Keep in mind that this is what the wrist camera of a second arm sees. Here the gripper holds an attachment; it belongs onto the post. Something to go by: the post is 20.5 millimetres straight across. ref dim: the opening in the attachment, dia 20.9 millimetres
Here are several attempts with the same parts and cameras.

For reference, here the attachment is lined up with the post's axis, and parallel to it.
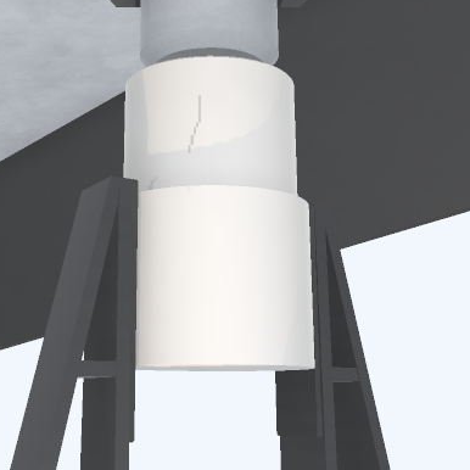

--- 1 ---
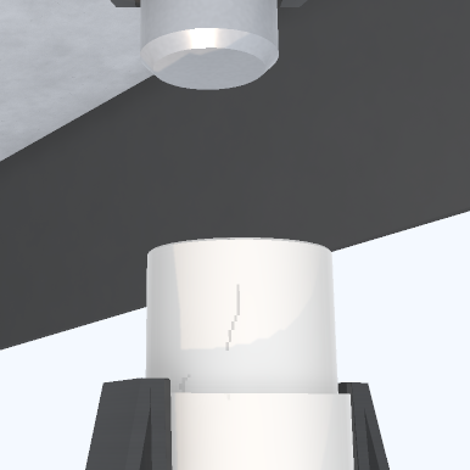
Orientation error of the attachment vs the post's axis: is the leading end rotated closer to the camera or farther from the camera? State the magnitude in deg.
0 degrees
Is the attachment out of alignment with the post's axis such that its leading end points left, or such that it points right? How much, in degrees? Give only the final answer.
0 degrees
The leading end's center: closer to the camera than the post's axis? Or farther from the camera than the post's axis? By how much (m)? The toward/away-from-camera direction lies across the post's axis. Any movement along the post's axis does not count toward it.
0.0041 m closer
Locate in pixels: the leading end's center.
[238, 253]
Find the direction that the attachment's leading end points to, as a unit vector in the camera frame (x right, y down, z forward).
[0.01, -0.97, 0.25]

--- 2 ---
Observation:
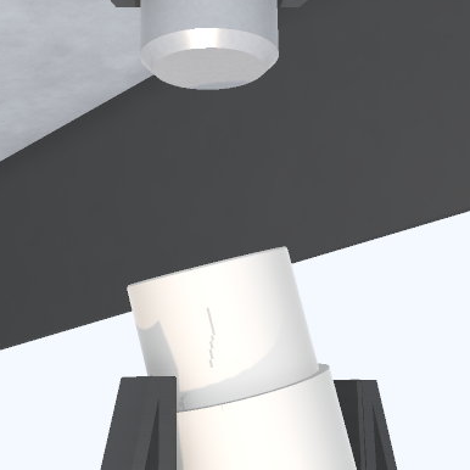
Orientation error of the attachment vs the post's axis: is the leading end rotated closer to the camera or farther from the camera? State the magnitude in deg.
7 degrees closer
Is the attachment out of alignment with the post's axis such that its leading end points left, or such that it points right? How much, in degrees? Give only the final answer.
14 degrees left
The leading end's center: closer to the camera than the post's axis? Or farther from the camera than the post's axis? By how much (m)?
0.0087 m farther
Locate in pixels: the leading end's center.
[206, 266]
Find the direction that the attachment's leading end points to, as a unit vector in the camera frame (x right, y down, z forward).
[-0.24, -0.96, 0.13]

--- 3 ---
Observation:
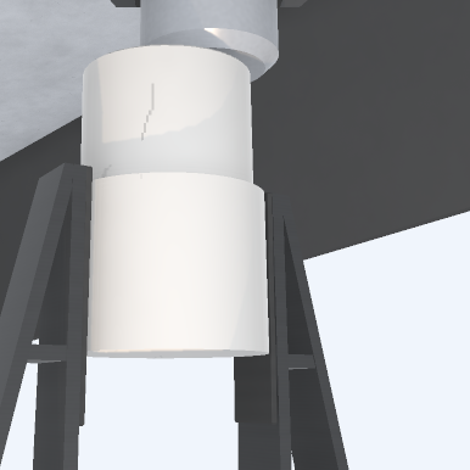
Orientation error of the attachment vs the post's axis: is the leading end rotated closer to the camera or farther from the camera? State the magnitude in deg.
0 degrees
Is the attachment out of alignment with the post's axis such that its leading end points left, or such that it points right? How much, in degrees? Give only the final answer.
0 degrees
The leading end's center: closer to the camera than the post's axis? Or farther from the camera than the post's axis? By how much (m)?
0.0002 m farther
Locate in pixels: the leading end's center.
[166, 76]
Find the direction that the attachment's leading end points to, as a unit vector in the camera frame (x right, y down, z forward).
[0.00, -0.97, 0.25]

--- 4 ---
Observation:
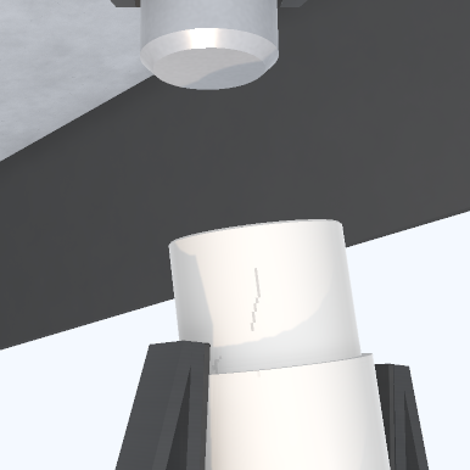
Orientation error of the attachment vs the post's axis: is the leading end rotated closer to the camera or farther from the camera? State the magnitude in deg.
4 degrees closer
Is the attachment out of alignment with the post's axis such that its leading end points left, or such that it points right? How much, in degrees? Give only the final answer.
6 degrees left
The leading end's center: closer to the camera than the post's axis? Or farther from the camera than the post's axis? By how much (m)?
0.0021 m farther
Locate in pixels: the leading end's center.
[254, 234]
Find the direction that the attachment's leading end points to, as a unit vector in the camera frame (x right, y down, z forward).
[-0.11, -0.98, 0.18]

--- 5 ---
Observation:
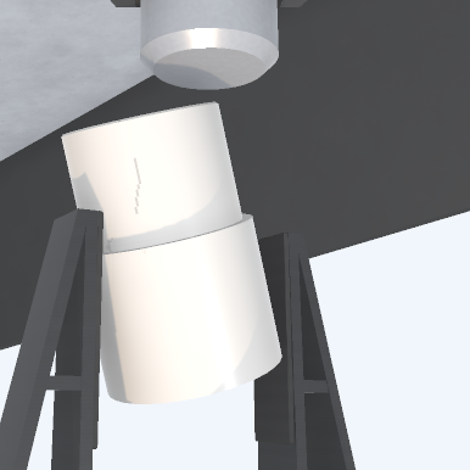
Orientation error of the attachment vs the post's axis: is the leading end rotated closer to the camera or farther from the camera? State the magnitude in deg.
17 degrees closer
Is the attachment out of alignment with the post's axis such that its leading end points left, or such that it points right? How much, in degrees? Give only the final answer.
12 degrees left
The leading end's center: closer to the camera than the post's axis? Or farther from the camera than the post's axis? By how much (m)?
0.0069 m farther
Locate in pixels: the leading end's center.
[139, 118]
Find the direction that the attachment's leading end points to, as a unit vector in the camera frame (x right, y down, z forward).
[-0.21, -0.98, -0.04]

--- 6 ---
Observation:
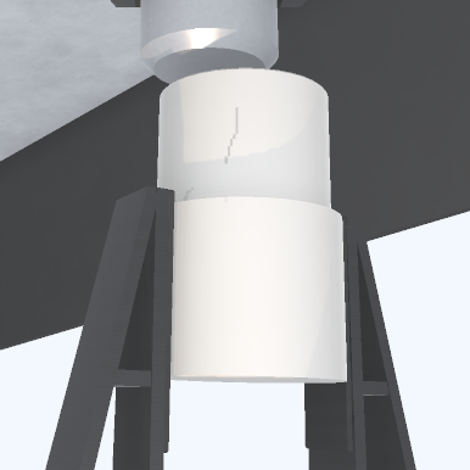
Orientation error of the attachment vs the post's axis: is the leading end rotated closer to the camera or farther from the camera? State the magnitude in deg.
1 degree farther
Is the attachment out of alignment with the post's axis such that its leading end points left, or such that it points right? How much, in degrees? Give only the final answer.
1 degree right
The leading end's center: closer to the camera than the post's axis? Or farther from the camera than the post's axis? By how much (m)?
0.0012 m farther
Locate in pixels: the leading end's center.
[243, 99]
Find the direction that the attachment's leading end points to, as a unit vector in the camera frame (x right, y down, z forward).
[0.02, -0.97, 0.26]

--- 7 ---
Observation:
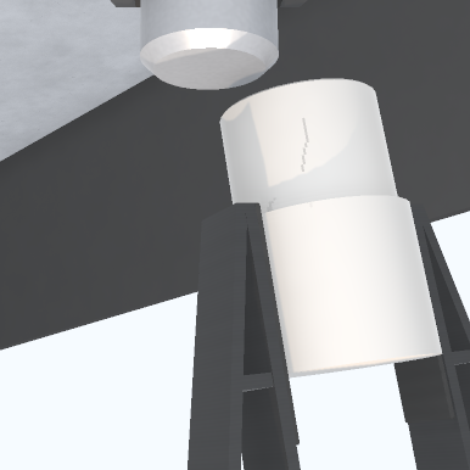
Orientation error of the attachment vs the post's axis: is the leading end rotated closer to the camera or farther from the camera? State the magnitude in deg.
1 degree farther
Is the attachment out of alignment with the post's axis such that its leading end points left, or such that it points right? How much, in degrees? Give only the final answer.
8 degrees left
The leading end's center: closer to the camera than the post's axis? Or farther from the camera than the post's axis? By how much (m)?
0.0109 m farther
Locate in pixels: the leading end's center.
[296, 109]
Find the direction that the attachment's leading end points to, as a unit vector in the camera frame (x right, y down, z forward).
[-0.13, -0.95, 0.27]
